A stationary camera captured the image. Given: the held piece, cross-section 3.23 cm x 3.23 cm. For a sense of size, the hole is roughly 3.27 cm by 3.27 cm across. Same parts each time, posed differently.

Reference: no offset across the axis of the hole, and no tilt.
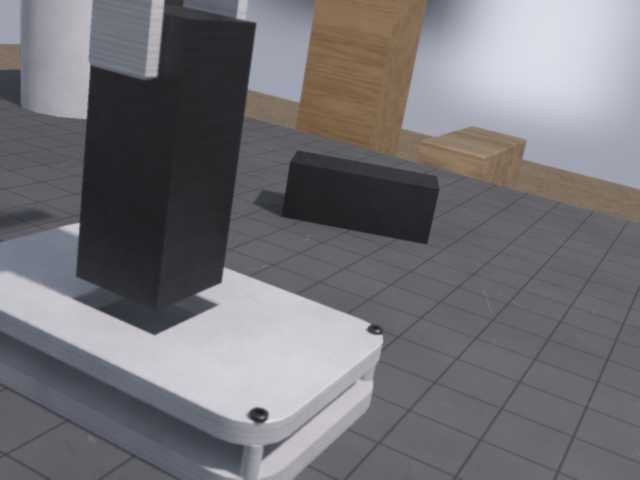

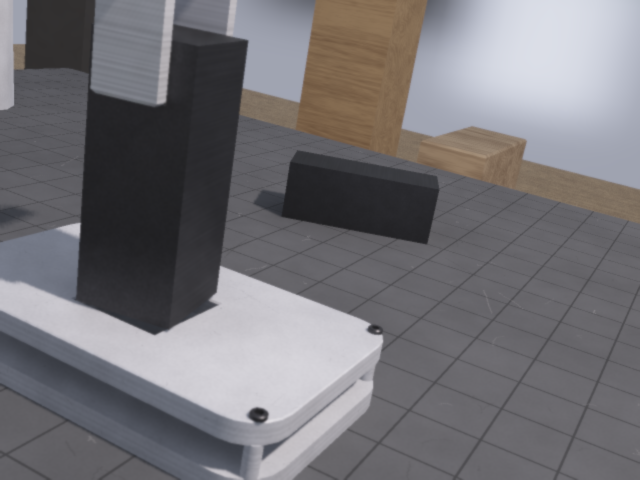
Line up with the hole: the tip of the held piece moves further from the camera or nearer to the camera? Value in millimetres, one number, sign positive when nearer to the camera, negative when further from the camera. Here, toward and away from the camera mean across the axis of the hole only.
0.1

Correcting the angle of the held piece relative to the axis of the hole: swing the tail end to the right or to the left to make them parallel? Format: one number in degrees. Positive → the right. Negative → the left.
0

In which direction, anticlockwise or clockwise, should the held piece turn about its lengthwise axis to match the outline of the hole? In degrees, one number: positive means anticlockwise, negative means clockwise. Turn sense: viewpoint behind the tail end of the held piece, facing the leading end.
-10

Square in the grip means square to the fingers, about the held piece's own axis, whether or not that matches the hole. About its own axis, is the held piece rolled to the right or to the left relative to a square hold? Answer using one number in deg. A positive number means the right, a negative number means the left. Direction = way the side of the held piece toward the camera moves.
0

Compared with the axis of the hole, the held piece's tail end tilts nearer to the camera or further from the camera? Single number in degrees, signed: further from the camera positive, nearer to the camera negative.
-1
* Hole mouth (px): (148,301)
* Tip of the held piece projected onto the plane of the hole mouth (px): (148,300)

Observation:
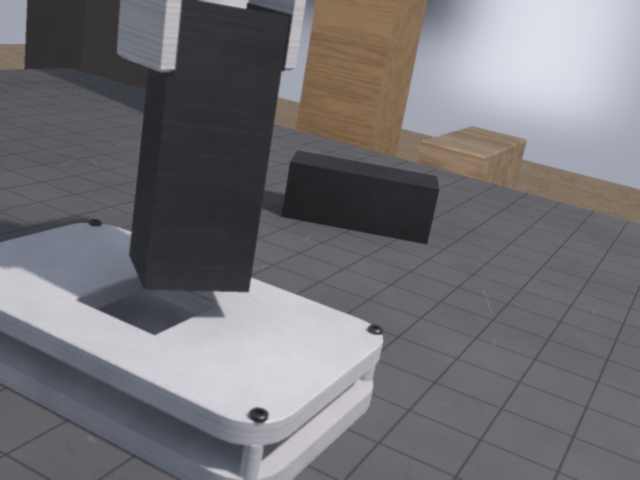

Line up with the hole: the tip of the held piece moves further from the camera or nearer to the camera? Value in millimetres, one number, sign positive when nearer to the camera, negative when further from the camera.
0.5

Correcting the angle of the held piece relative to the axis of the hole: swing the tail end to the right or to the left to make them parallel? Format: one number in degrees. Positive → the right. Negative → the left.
0

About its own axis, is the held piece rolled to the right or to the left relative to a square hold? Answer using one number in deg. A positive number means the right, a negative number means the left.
-28

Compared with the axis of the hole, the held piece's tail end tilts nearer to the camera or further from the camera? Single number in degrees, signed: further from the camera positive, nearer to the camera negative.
4
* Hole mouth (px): (148,301)
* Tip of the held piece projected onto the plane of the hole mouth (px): (183,303)

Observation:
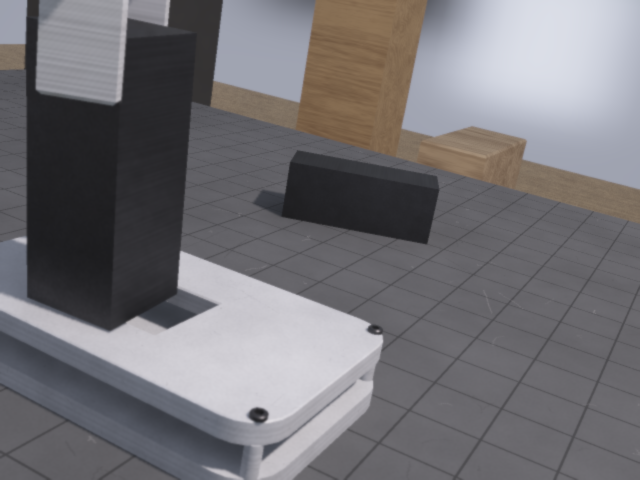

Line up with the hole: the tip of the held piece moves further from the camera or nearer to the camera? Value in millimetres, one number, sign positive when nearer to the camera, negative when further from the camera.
-1.6

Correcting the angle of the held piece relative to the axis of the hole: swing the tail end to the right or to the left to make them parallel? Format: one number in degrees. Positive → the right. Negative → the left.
2

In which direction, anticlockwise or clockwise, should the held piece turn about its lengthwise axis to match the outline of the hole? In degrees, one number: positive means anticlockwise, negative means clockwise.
-3

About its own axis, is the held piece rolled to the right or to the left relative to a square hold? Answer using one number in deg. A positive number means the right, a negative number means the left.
-24

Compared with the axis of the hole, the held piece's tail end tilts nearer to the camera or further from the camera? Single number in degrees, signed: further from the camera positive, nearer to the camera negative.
-2
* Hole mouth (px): (148,301)
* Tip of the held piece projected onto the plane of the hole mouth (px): (104,300)

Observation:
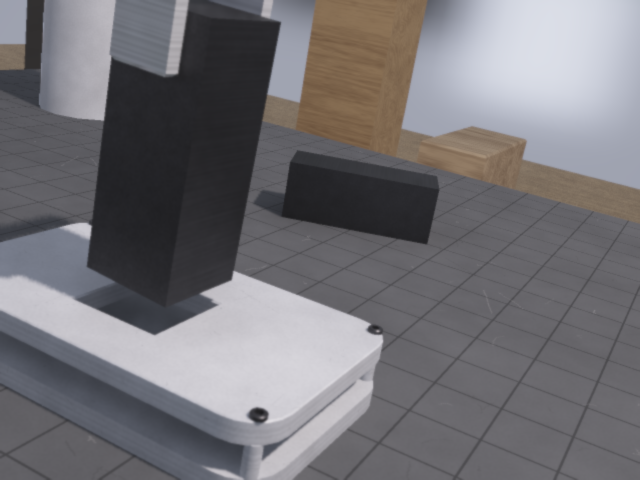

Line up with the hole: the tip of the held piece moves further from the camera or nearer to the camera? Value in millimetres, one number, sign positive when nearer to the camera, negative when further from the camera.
-0.5

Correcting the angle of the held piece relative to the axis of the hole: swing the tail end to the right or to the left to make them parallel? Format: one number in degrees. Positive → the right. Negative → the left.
-2

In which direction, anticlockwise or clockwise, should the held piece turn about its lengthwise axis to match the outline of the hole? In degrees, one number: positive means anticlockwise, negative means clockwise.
2

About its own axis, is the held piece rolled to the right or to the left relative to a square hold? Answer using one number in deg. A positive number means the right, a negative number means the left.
0

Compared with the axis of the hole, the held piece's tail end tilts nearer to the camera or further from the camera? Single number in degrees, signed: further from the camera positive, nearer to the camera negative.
-2
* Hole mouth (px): (148,301)
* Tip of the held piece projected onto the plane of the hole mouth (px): (158,302)

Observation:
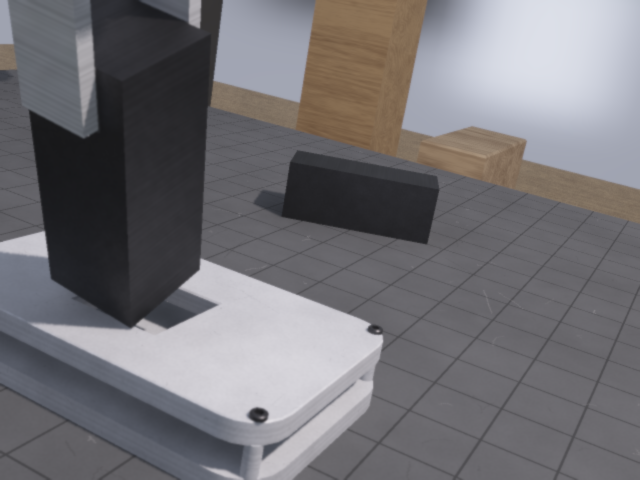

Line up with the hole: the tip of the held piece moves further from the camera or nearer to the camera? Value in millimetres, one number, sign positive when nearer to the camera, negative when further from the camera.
-0.4

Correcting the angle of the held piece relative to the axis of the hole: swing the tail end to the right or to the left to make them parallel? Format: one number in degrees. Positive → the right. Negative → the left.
5

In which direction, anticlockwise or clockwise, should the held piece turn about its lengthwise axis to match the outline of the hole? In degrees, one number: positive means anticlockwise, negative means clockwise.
-1

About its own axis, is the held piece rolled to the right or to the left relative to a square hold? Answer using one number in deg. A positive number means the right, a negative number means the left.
0

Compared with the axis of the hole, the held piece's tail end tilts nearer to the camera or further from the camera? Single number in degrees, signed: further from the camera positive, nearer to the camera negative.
-22
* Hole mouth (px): (148,301)
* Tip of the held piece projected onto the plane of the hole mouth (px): (124,299)

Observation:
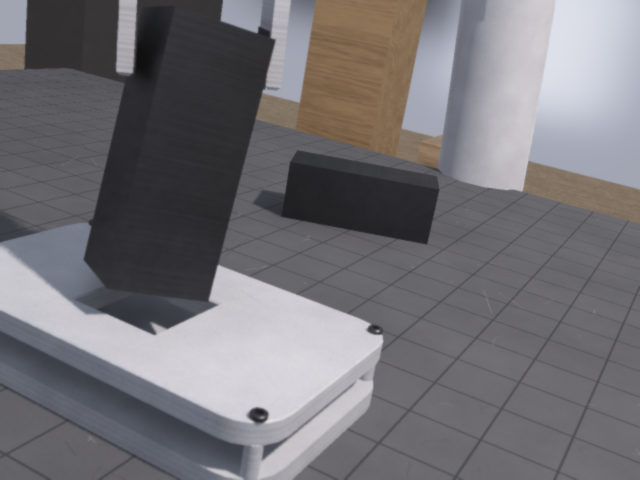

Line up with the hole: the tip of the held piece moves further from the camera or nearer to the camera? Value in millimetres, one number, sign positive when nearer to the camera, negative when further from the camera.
2.0

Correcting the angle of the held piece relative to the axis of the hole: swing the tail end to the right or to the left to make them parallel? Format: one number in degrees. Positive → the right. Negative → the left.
-8

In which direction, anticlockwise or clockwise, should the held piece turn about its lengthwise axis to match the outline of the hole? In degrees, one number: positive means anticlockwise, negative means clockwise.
34

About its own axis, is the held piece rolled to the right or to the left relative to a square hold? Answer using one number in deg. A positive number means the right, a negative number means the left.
14

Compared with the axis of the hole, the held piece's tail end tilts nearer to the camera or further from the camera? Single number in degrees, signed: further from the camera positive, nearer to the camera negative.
10
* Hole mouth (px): (148,301)
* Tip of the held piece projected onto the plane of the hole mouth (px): (142,297)

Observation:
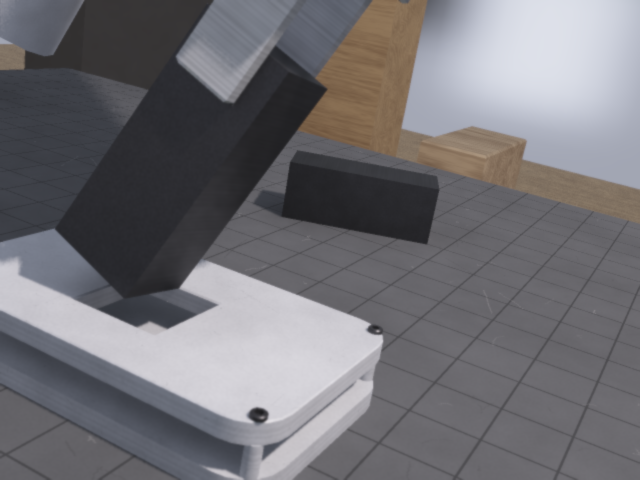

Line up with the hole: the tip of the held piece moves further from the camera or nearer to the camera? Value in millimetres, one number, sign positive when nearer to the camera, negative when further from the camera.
7.5

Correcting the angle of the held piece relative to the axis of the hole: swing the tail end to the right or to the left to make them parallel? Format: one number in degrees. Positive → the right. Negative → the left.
-27

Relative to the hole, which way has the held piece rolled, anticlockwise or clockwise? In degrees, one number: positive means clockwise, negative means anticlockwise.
-4

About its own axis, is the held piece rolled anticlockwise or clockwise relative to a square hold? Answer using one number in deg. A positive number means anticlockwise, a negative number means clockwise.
0
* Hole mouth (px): (148,301)
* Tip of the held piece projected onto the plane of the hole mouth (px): (117,289)
